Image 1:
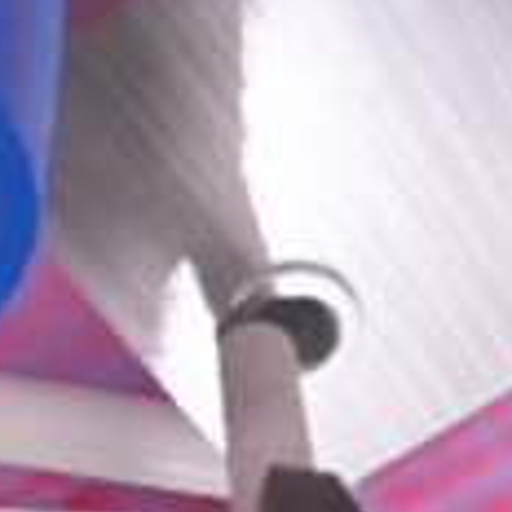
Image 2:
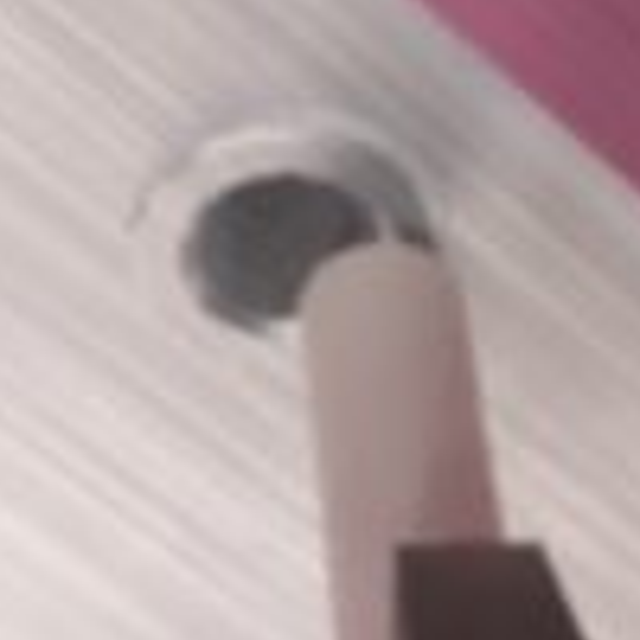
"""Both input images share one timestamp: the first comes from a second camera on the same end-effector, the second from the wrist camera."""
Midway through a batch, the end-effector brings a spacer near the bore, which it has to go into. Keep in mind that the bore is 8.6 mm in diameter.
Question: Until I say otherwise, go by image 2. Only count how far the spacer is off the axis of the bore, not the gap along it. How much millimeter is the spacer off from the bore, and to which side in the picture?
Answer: 4.2 mm to the right
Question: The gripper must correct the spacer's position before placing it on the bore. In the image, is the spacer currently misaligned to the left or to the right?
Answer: To the right
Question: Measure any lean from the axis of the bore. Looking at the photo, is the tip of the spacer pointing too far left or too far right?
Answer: It's pointing too far left.
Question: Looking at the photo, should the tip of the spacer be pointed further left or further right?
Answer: It should be pointed further right.
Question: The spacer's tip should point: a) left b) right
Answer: b
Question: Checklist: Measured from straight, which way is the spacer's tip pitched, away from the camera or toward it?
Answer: The tip is pitched 2° away from the camera.
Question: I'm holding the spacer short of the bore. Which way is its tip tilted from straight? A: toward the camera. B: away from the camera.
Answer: B
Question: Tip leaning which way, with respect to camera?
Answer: Away from the camera.
